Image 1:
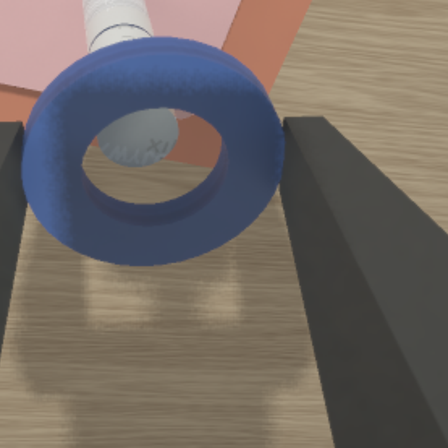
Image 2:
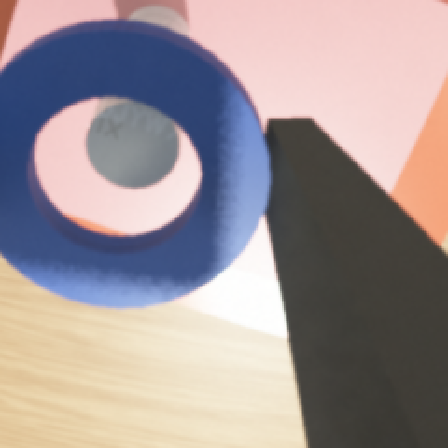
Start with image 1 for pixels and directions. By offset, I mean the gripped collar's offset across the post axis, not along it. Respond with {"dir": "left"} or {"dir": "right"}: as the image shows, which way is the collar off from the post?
{"dir": "right"}
